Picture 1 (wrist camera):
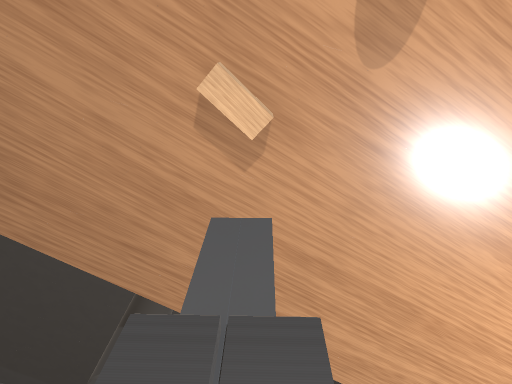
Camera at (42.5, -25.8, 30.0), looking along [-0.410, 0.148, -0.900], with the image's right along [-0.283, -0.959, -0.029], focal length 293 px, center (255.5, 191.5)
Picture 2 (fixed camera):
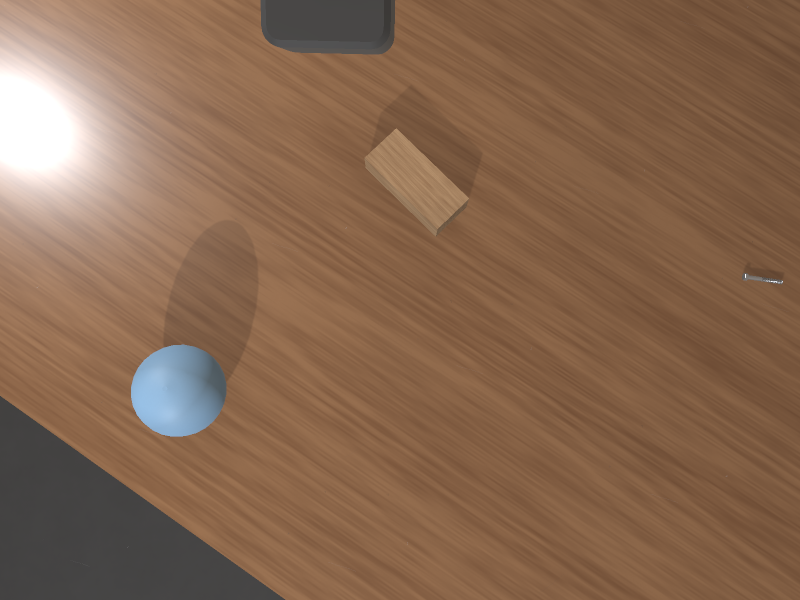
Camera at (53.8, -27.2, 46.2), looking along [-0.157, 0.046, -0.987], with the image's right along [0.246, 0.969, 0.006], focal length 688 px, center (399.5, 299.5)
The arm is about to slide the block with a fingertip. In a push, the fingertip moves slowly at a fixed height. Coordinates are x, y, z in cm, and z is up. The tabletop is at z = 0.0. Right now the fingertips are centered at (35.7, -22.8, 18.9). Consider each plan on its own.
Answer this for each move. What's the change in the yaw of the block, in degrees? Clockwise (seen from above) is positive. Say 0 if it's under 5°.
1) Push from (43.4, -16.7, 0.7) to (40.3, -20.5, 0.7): 0
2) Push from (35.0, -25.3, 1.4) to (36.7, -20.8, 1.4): 42
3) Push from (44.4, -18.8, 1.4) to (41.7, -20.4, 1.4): 0
